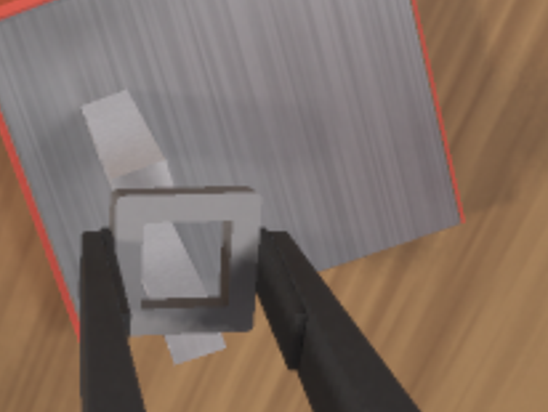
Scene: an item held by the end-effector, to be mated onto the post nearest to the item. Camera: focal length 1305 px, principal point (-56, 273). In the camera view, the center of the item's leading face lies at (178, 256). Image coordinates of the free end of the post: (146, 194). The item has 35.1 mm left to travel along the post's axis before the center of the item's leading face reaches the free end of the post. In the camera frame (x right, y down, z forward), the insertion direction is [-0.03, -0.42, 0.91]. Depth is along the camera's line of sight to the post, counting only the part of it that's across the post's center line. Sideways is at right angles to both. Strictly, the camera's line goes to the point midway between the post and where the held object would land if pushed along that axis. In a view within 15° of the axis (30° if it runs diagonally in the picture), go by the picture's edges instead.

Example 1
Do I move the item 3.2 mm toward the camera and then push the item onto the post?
No. That move goes the wrong way. Swing the item's rear end 6° left and 6° away from the camera, pivoting on its leading end. Twist it 21° counterclockwise, as seen from its rear end. Shift the item 3.2 mm away from the camera. Then push it straight on.
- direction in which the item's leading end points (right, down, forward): [-0.08, -0.28, 0.96]
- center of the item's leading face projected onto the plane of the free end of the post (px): (141, 179)
